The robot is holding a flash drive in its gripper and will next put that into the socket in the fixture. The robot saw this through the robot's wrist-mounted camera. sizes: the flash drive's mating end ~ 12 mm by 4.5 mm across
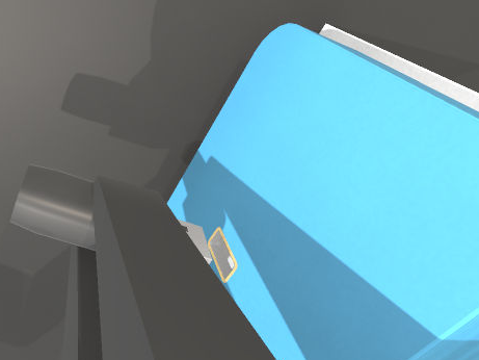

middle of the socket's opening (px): (221, 253)
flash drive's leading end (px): (203, 249)
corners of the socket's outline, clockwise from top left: (218, 229), (235, 266), (224, 280), (209, 242)
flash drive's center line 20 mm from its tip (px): (125, 225)
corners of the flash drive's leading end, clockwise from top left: (202, 226), (213, 260), (203, 273), (194, 239)
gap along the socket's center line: 5.2 mm
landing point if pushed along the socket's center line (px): (221, 253)

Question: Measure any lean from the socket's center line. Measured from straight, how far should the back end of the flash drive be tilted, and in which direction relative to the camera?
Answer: 4.7°, toward the camera

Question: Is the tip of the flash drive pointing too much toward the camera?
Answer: Yes

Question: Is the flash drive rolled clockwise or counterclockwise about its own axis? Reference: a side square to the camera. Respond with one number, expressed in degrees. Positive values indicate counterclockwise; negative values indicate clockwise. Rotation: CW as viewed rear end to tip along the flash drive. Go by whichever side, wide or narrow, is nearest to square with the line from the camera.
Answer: -35.5

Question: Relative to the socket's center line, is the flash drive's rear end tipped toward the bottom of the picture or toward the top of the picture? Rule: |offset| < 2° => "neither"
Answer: up
